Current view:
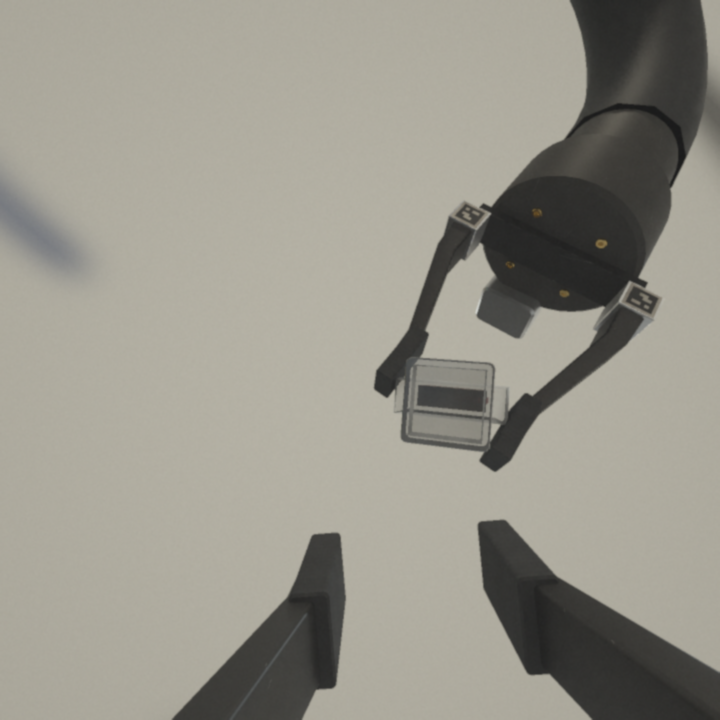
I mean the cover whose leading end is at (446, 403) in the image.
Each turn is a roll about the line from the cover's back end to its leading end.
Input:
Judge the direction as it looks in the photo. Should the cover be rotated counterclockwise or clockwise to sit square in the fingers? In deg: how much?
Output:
28.4° clockwise
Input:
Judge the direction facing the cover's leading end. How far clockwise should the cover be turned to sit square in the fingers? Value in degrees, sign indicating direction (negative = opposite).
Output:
28.4
